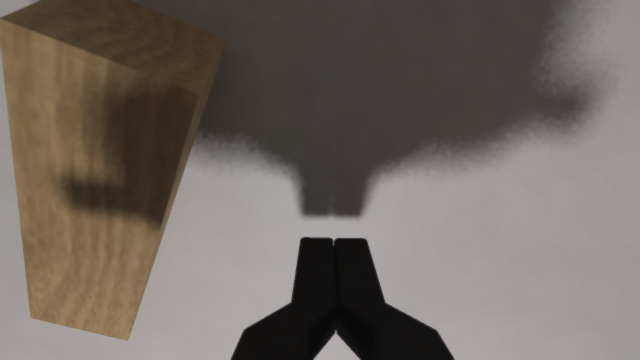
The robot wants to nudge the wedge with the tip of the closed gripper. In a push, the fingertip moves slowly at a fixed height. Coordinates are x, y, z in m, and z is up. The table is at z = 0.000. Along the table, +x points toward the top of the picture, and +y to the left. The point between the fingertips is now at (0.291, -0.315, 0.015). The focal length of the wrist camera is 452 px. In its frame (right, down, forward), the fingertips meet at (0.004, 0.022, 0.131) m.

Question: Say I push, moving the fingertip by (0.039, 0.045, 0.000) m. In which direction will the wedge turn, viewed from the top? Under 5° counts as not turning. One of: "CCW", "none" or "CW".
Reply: CCW

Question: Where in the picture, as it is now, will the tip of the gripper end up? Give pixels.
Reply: (148, 137)

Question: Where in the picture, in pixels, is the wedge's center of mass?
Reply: (108, 179)

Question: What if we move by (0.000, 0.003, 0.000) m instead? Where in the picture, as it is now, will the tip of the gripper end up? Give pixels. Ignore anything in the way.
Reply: (323, 255)

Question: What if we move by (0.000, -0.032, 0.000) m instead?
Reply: (442, 253)
